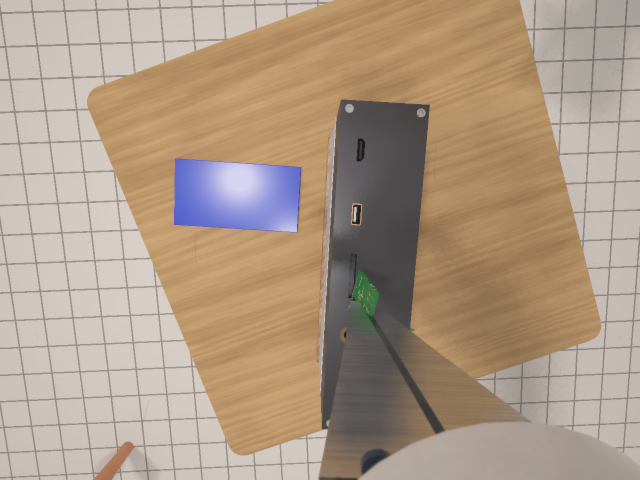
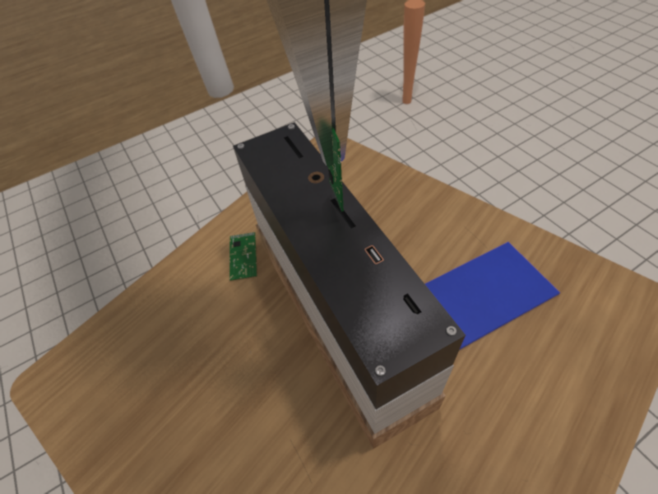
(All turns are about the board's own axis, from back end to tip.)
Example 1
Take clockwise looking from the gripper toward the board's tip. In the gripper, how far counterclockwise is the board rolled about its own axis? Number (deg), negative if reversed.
-11
